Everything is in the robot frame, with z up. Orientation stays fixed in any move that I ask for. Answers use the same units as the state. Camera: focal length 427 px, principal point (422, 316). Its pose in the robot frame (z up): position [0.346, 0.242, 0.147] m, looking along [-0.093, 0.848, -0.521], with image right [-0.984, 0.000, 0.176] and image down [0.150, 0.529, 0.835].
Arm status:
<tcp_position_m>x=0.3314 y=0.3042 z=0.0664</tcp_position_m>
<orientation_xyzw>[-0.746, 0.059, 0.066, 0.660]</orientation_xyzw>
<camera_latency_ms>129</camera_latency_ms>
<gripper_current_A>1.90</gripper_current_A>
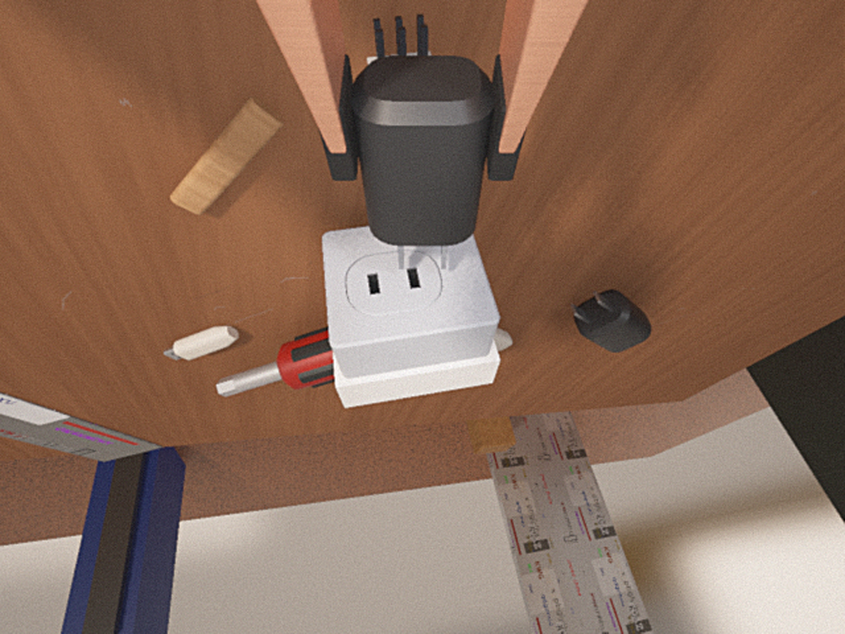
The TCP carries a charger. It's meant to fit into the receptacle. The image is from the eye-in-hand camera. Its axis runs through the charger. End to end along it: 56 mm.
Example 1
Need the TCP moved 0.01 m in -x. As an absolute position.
x=0.3214 y=0.3042 z=0.0664
